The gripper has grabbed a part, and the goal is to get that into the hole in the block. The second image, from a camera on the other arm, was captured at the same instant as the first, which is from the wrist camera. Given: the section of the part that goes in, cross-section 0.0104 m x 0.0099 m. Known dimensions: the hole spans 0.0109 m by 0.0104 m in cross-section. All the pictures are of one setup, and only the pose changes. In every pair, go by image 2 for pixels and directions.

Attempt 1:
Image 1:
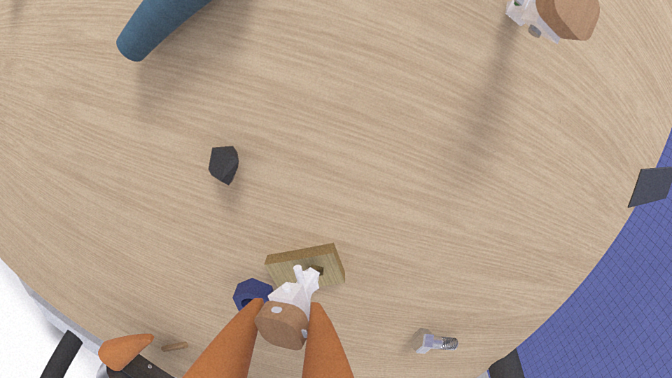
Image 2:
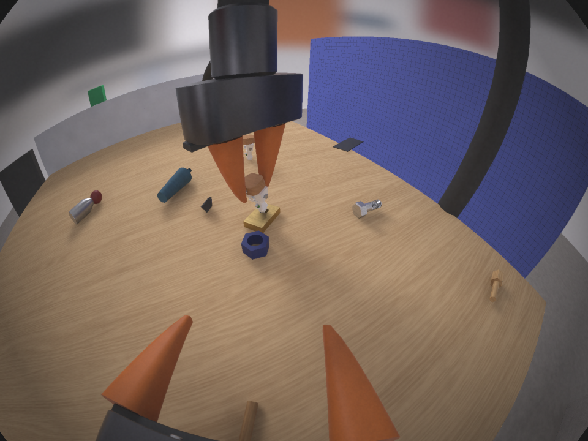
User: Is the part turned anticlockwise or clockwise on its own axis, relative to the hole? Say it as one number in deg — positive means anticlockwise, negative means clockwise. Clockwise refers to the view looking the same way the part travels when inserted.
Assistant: -7
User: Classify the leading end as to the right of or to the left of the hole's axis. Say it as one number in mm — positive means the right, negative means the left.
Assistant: -1
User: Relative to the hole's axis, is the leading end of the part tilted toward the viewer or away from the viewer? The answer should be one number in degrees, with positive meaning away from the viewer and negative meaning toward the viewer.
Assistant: 7
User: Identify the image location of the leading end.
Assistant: [263, 209]
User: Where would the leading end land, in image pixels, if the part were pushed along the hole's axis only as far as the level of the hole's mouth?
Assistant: [263, 211]

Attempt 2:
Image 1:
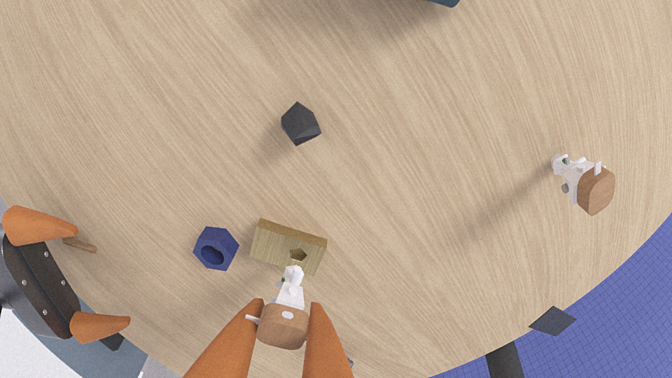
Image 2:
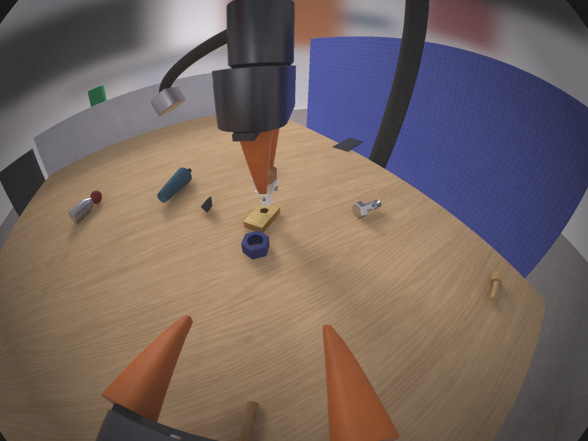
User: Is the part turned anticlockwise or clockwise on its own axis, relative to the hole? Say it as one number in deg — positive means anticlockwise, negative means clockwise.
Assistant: 1
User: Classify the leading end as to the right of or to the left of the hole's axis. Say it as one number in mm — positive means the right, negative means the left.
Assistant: 3
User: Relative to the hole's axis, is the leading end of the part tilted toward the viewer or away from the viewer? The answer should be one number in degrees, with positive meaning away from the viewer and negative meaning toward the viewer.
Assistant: 0
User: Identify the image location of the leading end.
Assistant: [266, 204]
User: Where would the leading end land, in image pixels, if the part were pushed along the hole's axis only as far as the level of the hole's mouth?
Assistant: [267, 211]

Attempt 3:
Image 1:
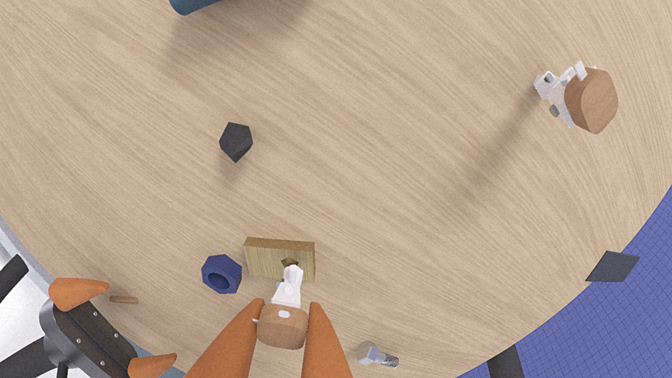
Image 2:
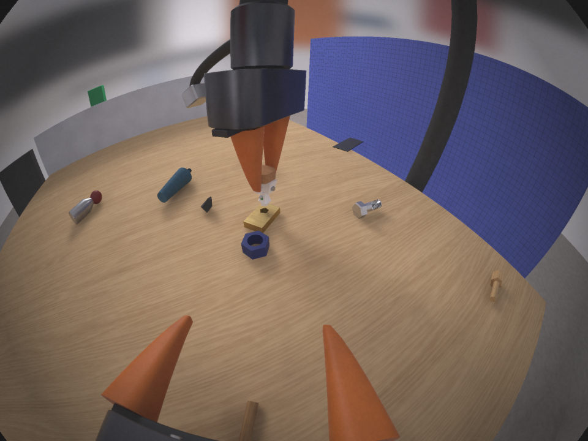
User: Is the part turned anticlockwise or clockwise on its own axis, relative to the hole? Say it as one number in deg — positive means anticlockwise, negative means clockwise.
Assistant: -10
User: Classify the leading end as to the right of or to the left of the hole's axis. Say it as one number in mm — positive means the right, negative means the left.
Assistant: 1
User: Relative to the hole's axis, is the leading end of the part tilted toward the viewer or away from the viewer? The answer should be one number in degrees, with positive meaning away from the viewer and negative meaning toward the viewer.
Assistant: -2
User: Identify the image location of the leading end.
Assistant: [264, 204]
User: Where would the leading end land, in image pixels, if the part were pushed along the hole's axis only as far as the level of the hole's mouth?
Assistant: [265, 208]
